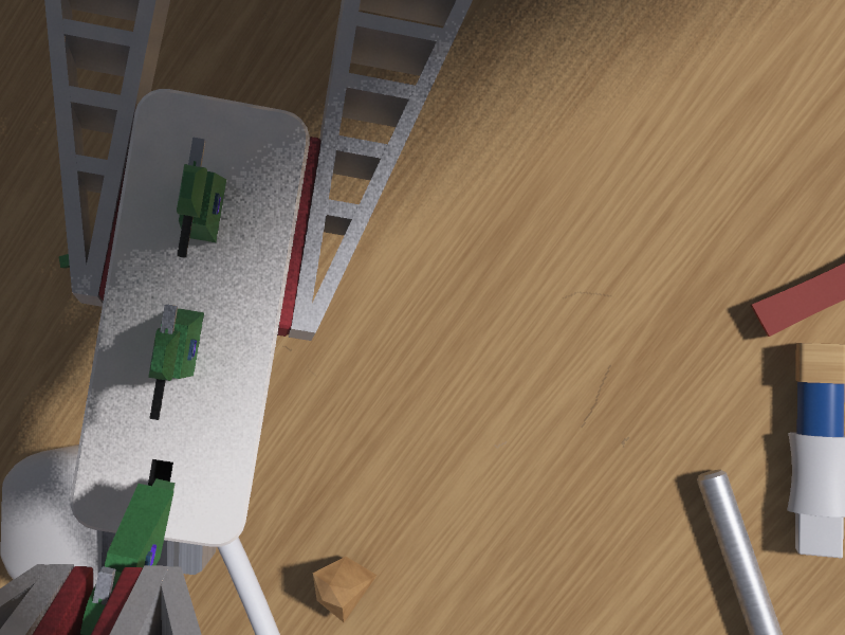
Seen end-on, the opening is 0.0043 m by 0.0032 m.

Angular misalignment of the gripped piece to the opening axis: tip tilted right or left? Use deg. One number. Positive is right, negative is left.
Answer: +4

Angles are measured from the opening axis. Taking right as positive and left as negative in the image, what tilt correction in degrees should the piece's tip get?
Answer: -4°

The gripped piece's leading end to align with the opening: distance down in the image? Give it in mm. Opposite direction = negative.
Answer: -1.5

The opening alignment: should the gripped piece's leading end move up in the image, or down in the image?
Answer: up

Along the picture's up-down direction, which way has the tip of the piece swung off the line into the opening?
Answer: Upward

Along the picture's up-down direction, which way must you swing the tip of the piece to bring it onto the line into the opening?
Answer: Downward

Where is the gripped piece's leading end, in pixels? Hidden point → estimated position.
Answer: (163, 493)

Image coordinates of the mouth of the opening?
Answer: (160, 474)

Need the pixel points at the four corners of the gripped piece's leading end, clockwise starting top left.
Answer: (156, 478), (175, 482), (170, 508), (151, 503)

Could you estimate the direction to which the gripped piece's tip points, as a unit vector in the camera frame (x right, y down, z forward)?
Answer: [-0.01, -0.15, 0.99]

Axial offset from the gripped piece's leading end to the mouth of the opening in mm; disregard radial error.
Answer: Hard to tell when looking along the axis: about 0 to 13 mm. A look from the side would settle it.

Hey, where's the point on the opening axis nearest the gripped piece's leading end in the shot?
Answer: (156, 483)

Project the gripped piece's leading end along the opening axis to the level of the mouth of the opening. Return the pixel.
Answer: (167, 484)

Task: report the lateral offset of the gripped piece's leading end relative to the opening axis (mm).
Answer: 1.8
